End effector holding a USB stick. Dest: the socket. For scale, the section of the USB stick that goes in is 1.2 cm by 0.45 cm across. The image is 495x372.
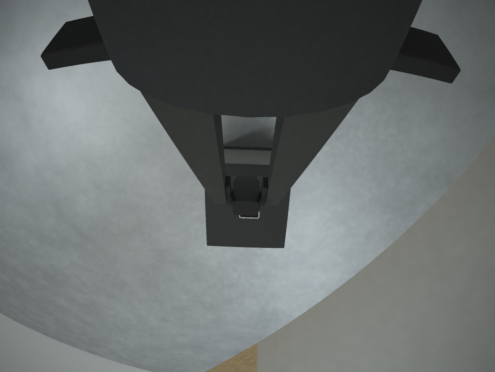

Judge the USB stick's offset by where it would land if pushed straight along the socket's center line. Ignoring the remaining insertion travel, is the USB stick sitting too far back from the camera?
No.
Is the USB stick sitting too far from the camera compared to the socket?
No
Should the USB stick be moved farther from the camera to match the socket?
Yes
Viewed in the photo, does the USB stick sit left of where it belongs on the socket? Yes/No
Yes
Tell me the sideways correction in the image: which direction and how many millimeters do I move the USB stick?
Right, 2.1 mm
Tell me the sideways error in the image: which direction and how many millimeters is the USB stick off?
Left, 2.1 mm
